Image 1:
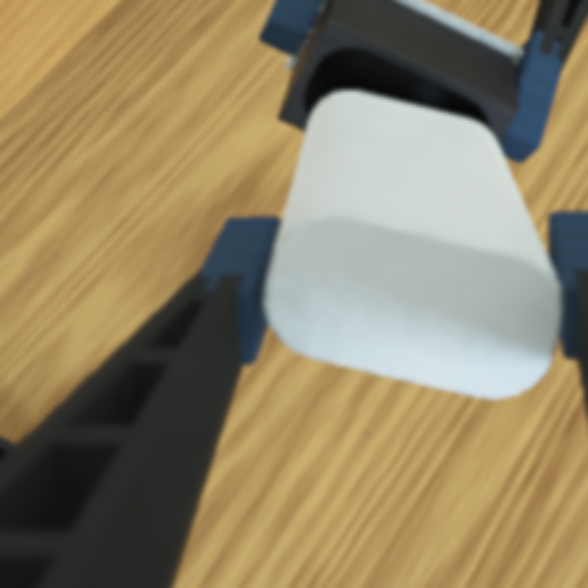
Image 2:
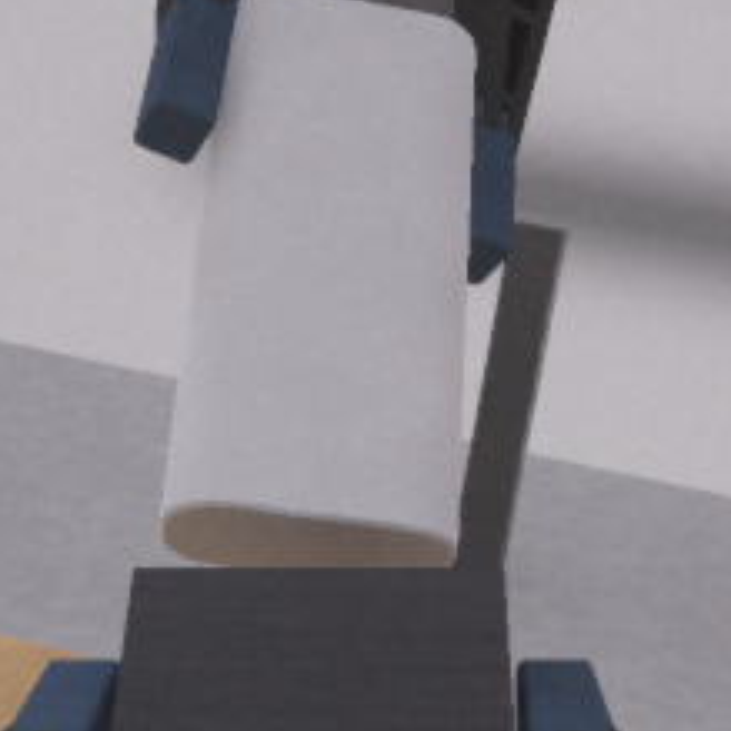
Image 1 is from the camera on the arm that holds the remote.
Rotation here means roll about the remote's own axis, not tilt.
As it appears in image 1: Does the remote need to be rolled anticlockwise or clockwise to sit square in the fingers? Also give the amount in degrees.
Anticlockwise, 16°
